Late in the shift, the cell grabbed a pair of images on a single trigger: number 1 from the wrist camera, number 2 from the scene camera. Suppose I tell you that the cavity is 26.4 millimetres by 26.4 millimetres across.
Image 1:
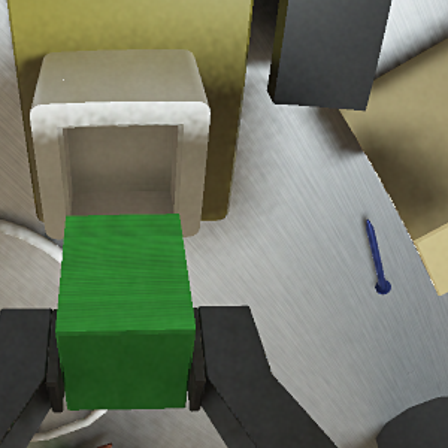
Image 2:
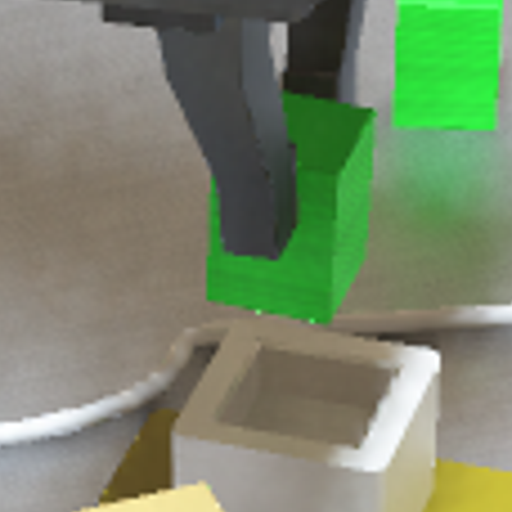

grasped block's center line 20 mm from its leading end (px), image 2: (291, 186)
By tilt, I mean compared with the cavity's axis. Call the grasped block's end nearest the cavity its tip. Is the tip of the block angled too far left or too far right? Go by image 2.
Too far left
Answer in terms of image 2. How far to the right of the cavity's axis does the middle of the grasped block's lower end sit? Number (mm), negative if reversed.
-4
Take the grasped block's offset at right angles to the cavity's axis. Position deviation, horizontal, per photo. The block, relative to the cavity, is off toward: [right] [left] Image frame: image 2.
Left
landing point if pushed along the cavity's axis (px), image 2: (285, 388)
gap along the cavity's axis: 24 mm
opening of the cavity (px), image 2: (307, 392)
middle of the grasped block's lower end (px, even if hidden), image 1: (123, 255)
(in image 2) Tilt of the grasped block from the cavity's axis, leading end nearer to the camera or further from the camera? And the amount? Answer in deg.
0.9° further
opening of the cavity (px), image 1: (121, 175)
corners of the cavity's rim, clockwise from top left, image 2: (261, 341), (397, 365), (356, 445), (216, 419)
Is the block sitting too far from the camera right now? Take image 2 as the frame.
Yes
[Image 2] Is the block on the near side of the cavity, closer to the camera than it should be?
No
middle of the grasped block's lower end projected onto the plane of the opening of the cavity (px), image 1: (121, 189)
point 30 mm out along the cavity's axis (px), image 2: (310, 254)
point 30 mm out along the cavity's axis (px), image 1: (123, 261)
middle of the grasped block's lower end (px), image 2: (286, 280)
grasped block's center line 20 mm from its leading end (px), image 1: (125, 325)
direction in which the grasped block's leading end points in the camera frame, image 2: [0.03, 0.76, 0.65]
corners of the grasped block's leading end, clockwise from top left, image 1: (68, 216), (176, 214), (171, 291), (75, 292)
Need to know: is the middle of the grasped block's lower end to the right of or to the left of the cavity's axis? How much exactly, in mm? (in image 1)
0 mm
